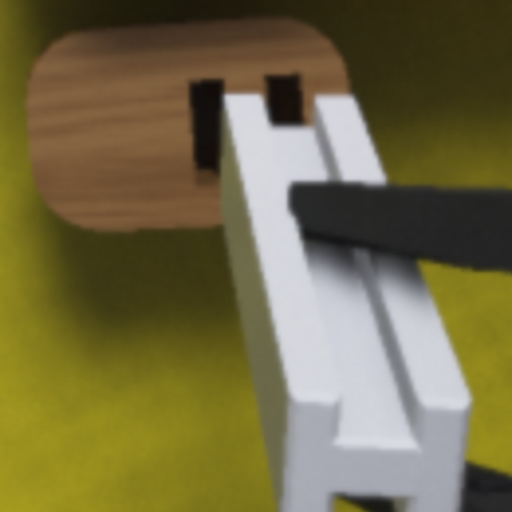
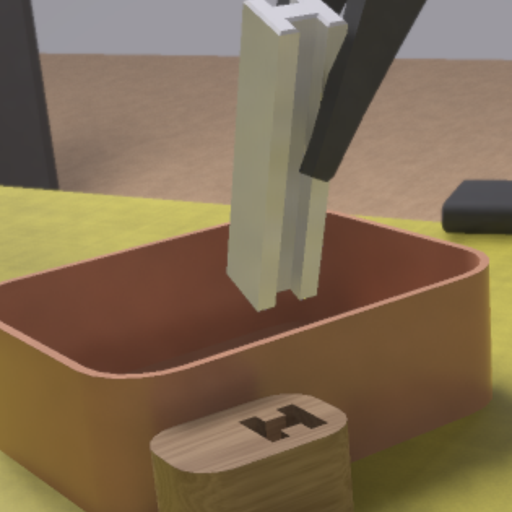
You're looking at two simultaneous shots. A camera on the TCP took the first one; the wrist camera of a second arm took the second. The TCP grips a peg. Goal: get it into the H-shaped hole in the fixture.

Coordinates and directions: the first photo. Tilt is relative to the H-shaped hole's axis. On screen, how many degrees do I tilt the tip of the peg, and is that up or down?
21.0°, down
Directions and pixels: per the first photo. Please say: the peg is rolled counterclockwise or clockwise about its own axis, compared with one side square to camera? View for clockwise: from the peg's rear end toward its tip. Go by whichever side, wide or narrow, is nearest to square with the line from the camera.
Clockwise
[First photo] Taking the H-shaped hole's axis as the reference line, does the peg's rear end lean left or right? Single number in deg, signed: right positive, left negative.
-1.0
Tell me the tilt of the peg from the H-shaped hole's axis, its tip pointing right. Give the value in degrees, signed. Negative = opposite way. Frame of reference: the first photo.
1.0
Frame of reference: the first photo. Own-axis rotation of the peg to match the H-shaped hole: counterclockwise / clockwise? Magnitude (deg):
4.2° counterclockwise
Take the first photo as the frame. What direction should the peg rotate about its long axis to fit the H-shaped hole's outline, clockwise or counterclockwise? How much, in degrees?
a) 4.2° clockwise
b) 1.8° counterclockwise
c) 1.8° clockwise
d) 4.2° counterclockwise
d
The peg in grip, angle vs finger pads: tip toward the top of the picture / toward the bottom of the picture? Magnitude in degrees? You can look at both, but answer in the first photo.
21.0° up
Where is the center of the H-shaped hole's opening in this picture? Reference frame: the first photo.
(248, 130)
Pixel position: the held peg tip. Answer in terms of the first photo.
(284, 149)
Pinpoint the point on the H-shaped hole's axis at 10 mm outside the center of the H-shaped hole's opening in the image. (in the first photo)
(257, 135)
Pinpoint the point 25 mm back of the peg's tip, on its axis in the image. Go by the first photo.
(311, 248)
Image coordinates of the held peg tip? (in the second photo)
(271, 286)
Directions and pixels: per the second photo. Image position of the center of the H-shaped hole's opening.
(282, 422)
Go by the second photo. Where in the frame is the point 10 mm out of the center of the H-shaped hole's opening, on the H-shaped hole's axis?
(279, 382)
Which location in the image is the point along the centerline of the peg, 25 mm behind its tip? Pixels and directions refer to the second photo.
(279, 190)
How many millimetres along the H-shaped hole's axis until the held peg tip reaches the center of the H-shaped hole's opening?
32.9 mm
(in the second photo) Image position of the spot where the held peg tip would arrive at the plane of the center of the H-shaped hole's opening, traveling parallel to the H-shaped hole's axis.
(283, 422)
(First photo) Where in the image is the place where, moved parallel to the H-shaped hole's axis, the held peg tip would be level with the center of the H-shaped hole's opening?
(249, 131)
